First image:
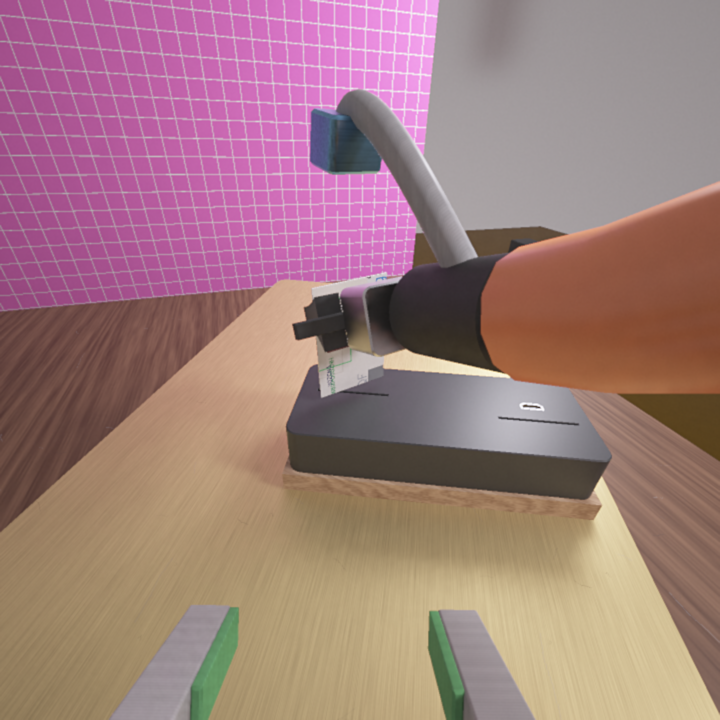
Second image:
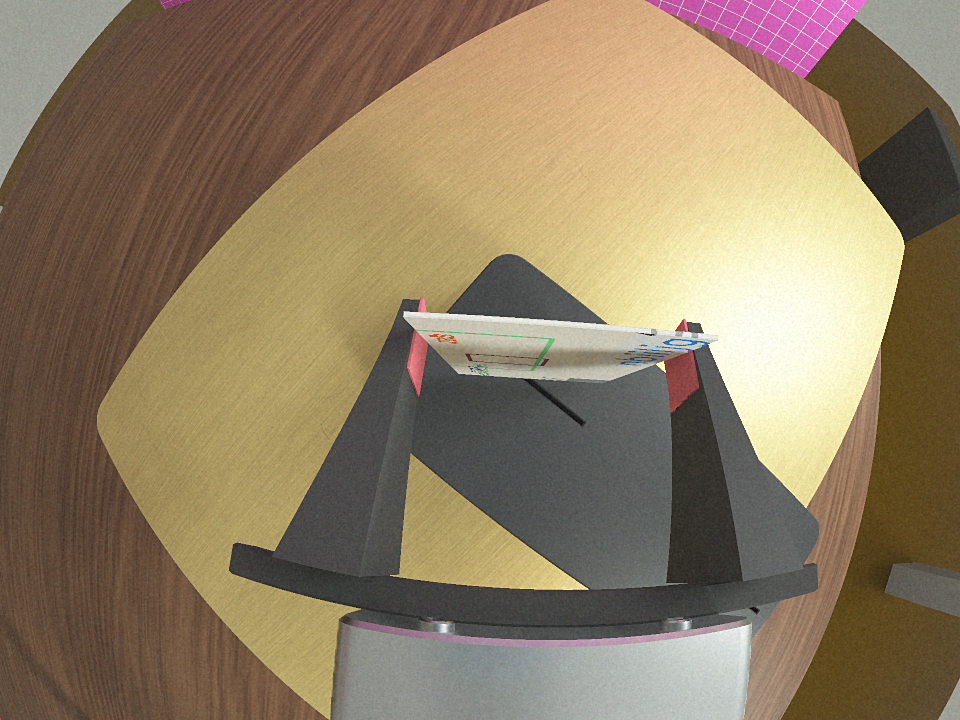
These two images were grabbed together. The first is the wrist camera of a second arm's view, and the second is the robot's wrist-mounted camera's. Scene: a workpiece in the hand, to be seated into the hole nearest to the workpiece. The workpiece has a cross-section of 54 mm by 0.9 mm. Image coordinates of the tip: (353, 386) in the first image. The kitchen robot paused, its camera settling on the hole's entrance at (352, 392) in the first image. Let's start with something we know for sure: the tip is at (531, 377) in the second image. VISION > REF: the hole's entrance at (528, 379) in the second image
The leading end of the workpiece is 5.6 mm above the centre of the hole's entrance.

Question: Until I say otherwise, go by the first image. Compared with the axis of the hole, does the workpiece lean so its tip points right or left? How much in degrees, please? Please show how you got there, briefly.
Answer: Tip at (353, 386)
50 mm back along its center line: (351, 329)
If it were straight, that would be at (354, 328)
The difference has a component of 2.2 px left
At about 1.44 px/mm, that's 2.2 / 1.44 = 1.5 mm
Its tail end leans asin(1.5 / 50) = 2° that way, so its tip points right
Answer: 2° right
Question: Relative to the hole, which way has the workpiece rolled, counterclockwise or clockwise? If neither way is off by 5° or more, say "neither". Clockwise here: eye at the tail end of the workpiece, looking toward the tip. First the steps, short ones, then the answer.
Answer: Across its tip, its midline runs from (322, 396) to (381, 376)
Matched to the hole, that would run from (320, 384) to (386, 388)
So it's rolled about 35° counterclockwise
Answer: counterclockwise
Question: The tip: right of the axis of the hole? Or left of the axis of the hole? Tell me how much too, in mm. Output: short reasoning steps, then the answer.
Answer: Tip at (353, 386), hole at (352, 392)
Gap along the axis ≈ 5.6 mm
Pushed straight in, it lands at (353, 392)
Its miss has a component of 0.4 px right
Scale that way ≈ 1.28 px/mm
Offset = 0.4 / 1.28 = 0.3 mm
Answer: 0.3 mm right
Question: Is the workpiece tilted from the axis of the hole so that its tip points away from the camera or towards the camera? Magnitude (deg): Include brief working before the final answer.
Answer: Tip at (353, 386)
50 mm back along its center line: (351, 329)
If it were straight, that would be at (354, 328)
The difference has a component of 1.2 px towards the camera
At about 0.65 px/mm, that's 1.2 / 0.65 = 1.8 mm
Its tail end leans asin(1.8 / 50) = 2° that way, so its tip points away from the camera
Answer: 2° away
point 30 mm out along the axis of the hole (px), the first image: (353, 359)
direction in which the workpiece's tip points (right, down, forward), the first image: [0.01, 0.83, 0.56]
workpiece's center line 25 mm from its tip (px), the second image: (537, 369)
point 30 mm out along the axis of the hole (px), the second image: (539, 369)
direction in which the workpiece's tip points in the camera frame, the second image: [0.05, 0.14, 0.99]
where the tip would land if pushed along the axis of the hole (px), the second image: (529, 379)
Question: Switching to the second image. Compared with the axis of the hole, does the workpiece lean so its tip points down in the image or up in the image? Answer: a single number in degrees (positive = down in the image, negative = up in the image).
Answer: -1
